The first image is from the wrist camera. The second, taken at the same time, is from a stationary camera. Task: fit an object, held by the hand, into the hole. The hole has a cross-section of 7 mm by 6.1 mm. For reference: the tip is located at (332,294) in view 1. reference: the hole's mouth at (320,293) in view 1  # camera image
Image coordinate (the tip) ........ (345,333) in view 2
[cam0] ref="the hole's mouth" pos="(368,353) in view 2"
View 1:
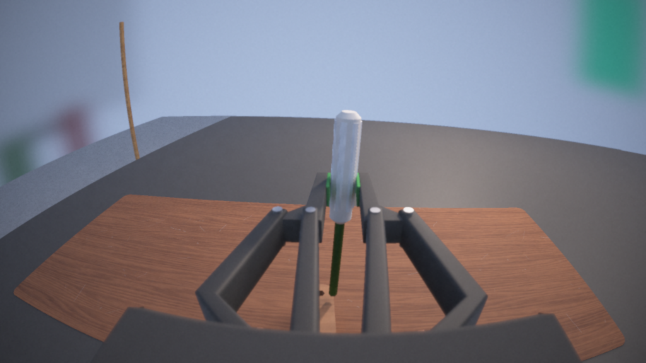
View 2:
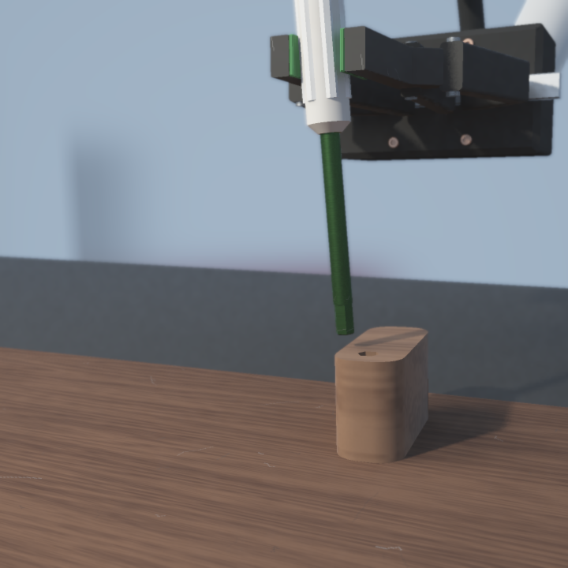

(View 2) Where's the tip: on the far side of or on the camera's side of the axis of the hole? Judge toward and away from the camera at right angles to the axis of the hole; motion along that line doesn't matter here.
Far side
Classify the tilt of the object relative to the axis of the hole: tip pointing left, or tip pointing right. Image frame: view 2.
Right
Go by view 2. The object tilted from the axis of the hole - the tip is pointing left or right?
Right
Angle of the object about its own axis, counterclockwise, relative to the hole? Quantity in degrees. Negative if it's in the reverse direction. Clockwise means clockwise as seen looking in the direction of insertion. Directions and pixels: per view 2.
-5
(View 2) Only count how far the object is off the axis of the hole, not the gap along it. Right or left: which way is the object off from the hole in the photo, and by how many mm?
Left, 7 mm
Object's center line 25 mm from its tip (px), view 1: (335,268)
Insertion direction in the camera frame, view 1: [0.01, 0.92, 0.38]
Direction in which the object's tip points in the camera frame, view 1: [-0.05, 0.93, 0.37]
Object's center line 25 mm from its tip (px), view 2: (339,257)
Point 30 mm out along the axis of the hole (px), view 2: (367,258)
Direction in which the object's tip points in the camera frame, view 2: [0.09, 0.99, 0.12]
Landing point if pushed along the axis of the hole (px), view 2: (345,347)
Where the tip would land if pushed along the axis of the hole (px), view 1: (332,298)
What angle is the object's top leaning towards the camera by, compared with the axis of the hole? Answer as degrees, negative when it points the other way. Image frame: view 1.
-1
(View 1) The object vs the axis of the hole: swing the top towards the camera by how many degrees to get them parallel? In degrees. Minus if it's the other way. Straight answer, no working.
1
